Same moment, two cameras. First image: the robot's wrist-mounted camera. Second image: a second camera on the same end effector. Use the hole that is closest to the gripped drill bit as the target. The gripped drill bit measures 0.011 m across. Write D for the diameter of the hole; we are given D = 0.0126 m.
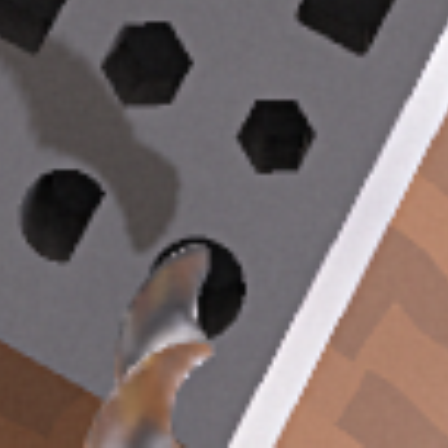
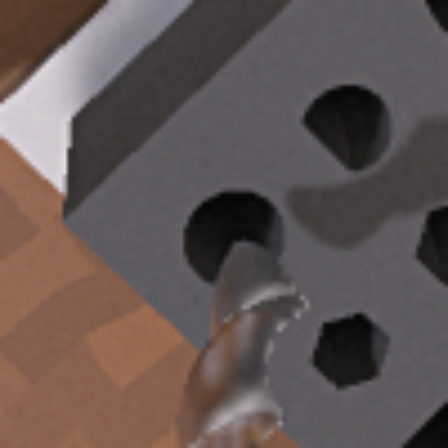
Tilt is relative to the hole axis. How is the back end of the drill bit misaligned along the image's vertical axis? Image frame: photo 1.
Tilted down

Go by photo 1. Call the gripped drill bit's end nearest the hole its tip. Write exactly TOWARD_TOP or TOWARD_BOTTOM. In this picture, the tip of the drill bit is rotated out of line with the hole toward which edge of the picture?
TOWARD_TOP

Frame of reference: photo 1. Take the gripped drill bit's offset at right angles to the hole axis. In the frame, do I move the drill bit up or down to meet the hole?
down

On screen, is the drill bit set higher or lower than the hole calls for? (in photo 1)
higher

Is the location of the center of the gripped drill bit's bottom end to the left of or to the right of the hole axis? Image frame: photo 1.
Left

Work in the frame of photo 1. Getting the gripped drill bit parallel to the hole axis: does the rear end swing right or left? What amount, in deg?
Right, 0.7 deg

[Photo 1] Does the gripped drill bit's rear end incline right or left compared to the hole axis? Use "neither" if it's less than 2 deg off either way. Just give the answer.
neither
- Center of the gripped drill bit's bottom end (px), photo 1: [181, 282]
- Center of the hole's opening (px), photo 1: [195, 289]
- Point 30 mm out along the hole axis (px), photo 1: [172, 353]
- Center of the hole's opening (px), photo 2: [234, 238]
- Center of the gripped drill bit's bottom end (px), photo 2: [265, 277]
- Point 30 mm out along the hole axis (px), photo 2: [245, 364]
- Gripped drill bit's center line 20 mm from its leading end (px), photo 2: [246, 353]
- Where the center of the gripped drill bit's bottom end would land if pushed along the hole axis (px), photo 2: [261, 238]
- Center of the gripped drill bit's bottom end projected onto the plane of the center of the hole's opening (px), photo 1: [188, 263]

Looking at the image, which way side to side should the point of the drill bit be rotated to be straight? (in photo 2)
Left

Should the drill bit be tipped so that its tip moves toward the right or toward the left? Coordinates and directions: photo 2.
Its tip should move toward the left.
